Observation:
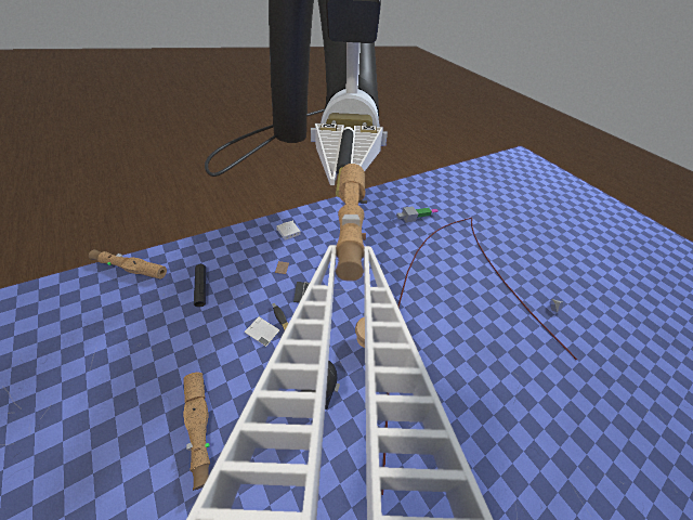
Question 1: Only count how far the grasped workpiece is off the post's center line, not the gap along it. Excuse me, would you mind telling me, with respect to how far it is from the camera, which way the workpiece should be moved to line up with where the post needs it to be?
Farther from the camera

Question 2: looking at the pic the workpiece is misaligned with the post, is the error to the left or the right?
to the right
